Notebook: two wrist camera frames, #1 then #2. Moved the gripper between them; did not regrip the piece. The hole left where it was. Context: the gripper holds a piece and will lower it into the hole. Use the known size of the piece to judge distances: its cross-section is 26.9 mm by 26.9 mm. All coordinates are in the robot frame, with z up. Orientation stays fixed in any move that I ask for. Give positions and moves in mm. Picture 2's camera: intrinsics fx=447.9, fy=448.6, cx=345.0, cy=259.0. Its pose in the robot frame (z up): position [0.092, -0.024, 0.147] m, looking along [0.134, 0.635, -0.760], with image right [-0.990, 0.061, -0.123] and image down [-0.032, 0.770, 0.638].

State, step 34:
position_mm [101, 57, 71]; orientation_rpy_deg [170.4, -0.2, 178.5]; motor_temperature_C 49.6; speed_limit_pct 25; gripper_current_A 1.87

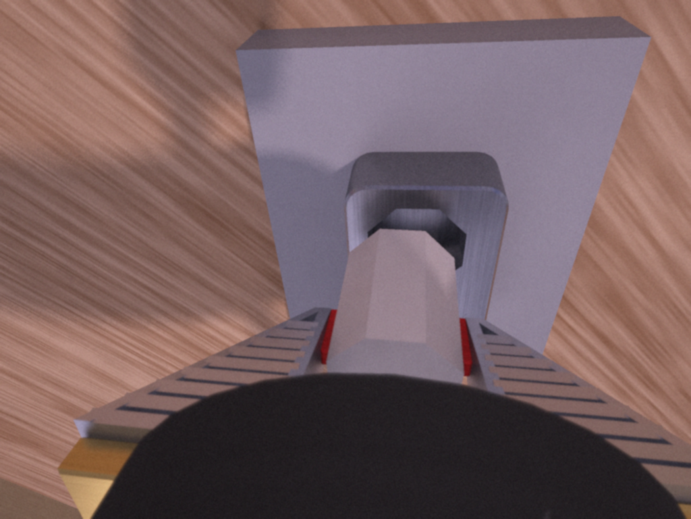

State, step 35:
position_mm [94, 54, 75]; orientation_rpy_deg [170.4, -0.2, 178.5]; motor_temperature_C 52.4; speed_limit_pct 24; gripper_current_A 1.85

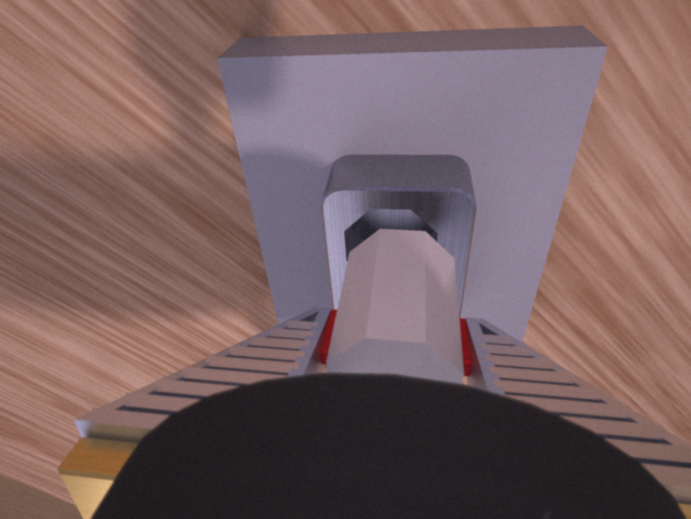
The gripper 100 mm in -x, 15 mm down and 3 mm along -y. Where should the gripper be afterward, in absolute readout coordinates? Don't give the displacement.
[-6, 51, 60]

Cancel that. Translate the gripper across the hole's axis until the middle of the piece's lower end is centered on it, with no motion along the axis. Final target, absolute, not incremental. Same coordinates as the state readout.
[97, 58, 75]

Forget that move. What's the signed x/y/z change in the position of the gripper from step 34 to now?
[-7, -3, 4]
